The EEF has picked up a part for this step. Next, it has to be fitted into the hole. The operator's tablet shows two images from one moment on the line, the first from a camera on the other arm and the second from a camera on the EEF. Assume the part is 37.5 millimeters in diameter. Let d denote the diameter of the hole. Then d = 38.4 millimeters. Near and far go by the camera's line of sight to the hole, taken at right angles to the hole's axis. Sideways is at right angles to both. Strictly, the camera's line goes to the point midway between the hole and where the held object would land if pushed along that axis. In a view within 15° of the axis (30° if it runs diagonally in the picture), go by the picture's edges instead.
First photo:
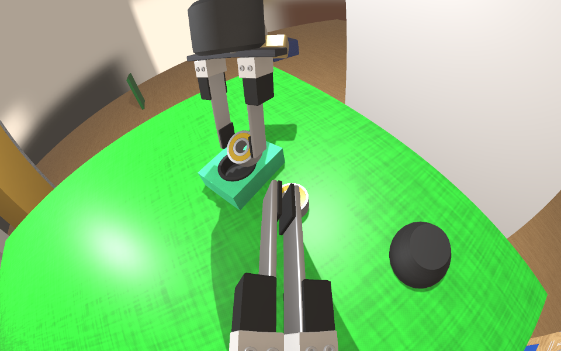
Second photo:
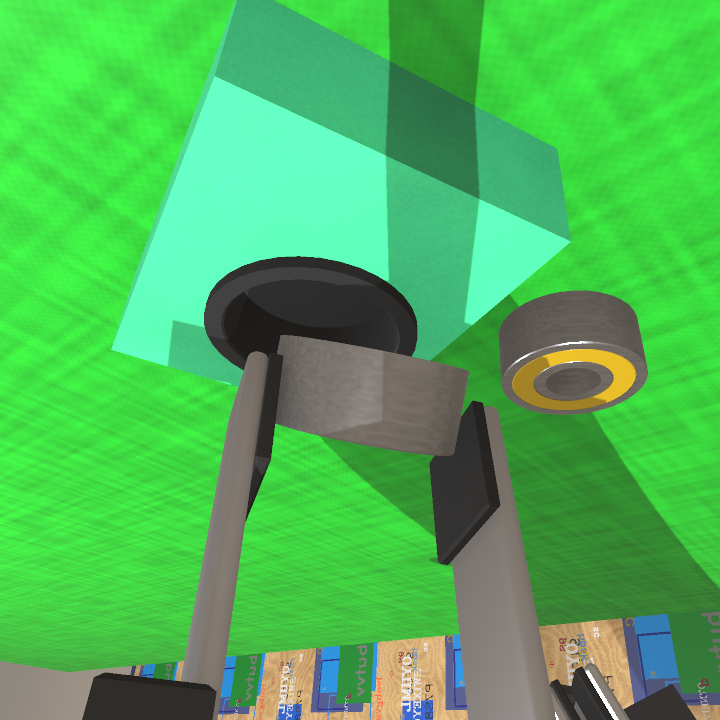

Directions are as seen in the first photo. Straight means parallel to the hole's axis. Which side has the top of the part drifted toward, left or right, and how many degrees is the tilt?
Left, 22°
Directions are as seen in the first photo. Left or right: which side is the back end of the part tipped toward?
Left
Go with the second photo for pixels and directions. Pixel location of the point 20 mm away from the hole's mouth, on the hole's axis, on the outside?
[300, 417]
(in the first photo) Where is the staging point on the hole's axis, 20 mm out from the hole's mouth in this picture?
[231, 151]
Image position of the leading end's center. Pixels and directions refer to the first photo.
[248, 150]
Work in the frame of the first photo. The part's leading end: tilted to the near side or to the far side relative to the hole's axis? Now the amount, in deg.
23 degrees to the far side
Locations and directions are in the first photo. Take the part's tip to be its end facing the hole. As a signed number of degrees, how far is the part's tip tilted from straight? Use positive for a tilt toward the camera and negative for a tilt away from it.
-23°
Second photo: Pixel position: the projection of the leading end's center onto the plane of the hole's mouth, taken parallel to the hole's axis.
[377, 309]
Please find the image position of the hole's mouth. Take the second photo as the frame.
[310, 336]
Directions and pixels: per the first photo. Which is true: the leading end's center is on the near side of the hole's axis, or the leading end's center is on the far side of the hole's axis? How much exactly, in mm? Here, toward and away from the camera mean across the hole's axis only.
1.9 mm to the far side
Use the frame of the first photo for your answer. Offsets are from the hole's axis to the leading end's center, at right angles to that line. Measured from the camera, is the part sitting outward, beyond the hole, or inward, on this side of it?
Outward
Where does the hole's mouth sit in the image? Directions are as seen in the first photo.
[236, 164]
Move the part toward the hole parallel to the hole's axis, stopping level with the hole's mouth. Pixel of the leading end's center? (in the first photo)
[250, 157]
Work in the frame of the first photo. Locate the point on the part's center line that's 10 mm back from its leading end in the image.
[243, 148]
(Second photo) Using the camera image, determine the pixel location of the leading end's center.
[374, 354]
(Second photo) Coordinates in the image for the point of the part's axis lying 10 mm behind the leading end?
[365, 404]
